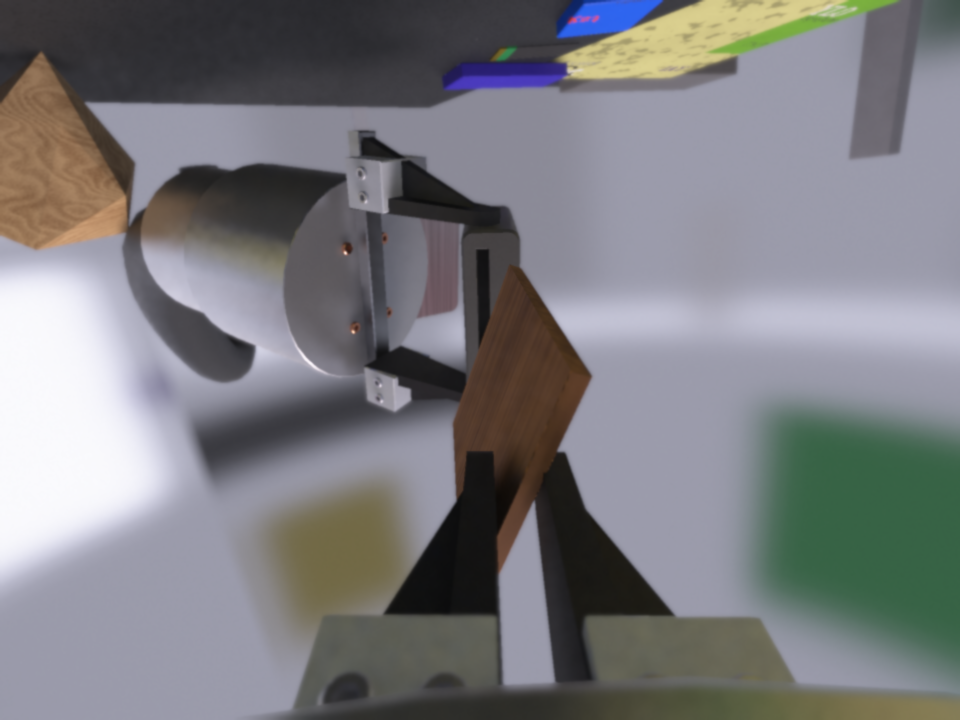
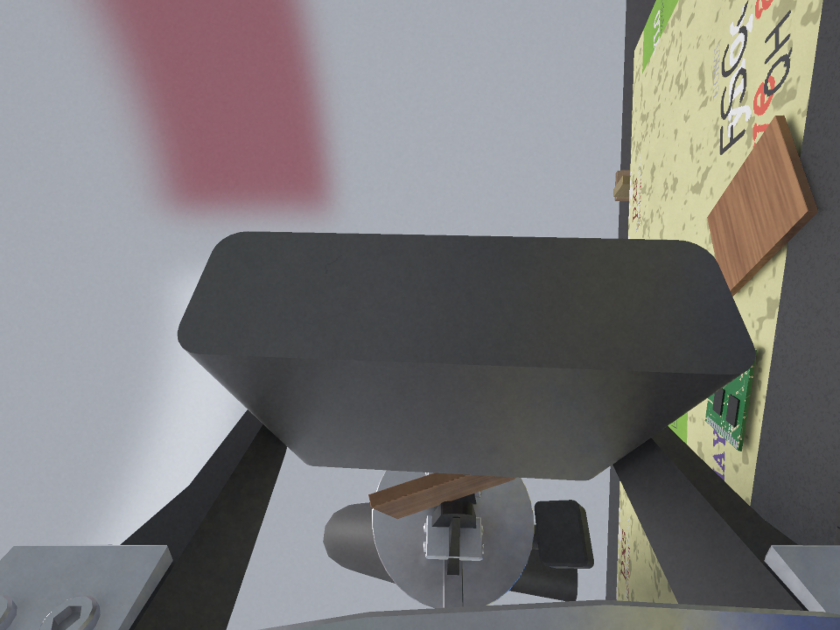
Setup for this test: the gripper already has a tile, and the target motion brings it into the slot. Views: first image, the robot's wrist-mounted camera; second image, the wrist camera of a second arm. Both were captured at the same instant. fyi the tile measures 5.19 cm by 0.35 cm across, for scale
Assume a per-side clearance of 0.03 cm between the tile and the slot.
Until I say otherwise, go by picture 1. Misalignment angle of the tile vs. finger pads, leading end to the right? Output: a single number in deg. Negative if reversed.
-5
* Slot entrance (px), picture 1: (484, 324)
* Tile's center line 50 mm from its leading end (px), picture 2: (455, 490)
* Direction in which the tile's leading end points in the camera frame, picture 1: [-0.08, -0.41, 0.91]
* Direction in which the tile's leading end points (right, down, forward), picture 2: [-0.06, -0.48, -0.87]
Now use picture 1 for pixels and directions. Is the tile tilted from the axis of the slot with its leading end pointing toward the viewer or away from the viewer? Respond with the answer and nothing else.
Away
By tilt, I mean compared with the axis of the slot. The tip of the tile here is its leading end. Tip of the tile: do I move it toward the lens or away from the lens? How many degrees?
Toward the lens, 2°
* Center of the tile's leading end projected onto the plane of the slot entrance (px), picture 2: (463, 442)
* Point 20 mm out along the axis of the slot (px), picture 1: (484, 348)
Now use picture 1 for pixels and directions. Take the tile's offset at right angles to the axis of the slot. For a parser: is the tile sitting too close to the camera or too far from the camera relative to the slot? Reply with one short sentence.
It is too close to the camera.
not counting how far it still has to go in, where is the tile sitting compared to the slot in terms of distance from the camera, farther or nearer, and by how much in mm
nearer, 3 mm
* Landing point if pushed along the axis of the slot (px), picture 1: (484, 315)
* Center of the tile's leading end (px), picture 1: (484, 350)
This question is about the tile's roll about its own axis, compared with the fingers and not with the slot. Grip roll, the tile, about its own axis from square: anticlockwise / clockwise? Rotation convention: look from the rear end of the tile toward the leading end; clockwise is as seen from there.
Clockwise
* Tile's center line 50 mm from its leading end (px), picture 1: (506, 452)
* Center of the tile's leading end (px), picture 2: (457, 471)
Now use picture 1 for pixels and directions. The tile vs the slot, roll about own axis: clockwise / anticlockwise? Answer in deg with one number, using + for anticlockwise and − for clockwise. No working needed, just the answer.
-20
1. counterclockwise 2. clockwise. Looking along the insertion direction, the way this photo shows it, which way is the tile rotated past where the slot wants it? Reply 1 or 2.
2
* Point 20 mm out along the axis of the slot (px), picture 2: (446, 464)
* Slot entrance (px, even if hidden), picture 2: (448, 442)
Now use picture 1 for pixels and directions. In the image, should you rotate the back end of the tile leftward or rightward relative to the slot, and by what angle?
Leftward, 5°
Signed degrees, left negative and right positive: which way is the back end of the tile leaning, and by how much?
+5°
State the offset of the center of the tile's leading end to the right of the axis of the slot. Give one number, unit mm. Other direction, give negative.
0
